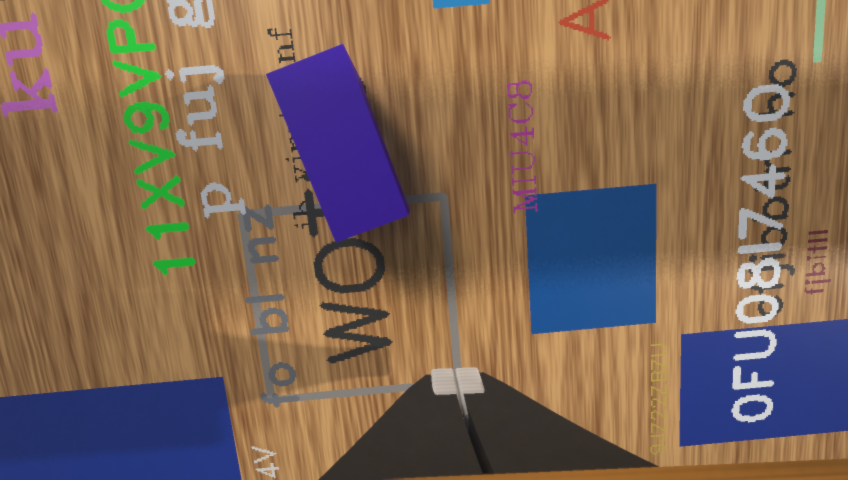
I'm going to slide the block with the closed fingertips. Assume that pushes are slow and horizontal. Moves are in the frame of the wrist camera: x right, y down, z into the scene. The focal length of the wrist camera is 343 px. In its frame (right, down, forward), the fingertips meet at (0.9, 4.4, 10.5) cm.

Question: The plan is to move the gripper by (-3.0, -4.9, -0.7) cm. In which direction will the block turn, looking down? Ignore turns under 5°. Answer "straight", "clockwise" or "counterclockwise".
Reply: clockwise
